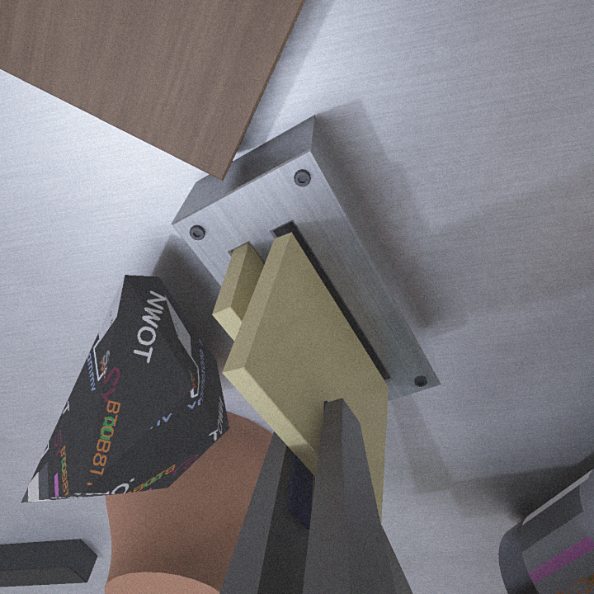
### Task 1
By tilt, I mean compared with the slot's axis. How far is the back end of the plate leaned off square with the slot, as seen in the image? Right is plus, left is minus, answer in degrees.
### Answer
-7°

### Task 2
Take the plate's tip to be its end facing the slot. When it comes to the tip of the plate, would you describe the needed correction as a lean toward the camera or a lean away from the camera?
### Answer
Away

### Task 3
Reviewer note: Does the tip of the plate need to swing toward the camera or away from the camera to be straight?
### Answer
The tip needs to swing 5° away from the camera.

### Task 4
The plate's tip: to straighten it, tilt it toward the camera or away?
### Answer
Away, by 5°.
